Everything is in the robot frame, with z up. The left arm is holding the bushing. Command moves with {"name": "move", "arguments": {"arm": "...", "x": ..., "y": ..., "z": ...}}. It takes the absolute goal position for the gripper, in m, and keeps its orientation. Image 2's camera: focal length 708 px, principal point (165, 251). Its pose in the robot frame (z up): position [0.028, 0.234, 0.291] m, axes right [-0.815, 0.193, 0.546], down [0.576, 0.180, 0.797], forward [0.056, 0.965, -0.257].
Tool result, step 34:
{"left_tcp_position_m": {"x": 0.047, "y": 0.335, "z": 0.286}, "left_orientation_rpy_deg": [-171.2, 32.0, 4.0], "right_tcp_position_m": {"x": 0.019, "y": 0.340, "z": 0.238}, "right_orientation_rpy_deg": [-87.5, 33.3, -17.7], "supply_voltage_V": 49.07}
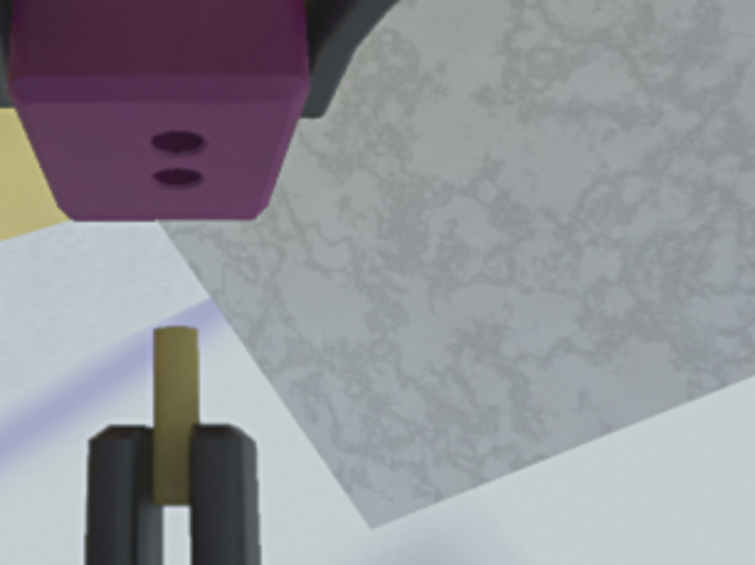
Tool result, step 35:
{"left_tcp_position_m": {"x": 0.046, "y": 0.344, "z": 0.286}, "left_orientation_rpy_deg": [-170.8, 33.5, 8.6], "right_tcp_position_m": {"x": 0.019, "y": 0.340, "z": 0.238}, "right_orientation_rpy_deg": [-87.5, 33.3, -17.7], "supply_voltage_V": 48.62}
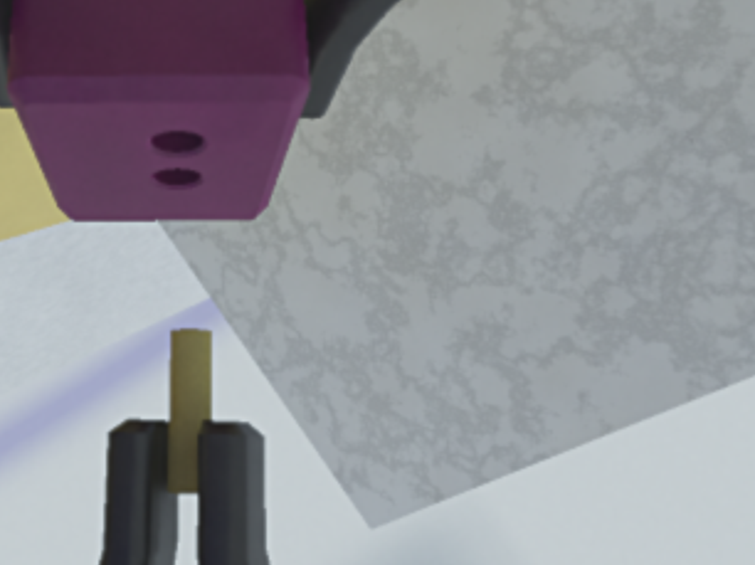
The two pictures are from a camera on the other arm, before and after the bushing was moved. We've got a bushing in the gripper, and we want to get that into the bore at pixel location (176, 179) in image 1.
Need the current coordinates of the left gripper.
{"x": 0.046, "y": 0.344, "z": 0.286}
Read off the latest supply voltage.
48.62 V
